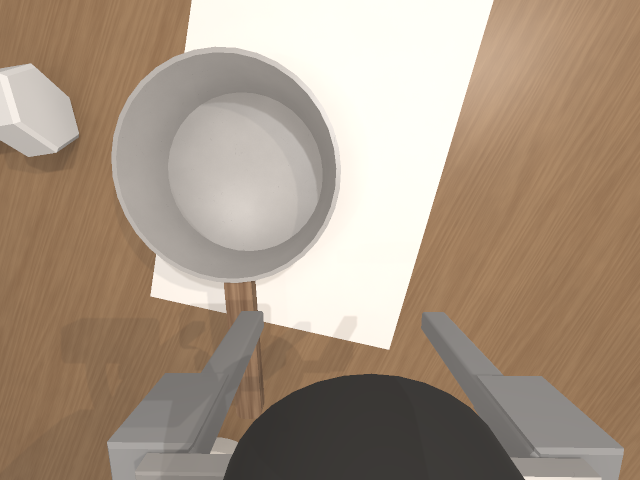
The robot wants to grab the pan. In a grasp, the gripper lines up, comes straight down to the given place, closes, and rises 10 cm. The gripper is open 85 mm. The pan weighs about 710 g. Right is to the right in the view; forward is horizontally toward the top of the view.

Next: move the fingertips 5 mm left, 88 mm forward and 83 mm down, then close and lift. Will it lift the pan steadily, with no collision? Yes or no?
No
